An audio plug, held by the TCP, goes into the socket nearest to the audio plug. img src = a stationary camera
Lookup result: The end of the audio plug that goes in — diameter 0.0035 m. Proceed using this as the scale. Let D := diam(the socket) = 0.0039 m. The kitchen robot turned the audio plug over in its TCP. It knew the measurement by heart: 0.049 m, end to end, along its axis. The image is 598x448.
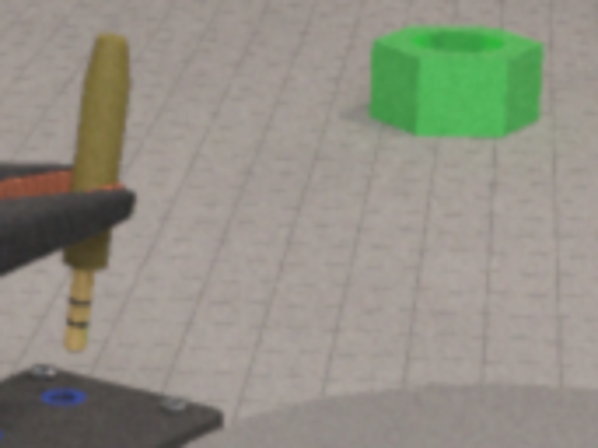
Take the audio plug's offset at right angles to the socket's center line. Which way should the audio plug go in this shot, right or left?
It should go left.
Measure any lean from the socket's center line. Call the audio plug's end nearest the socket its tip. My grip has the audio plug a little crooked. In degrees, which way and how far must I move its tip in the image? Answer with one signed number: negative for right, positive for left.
-7°
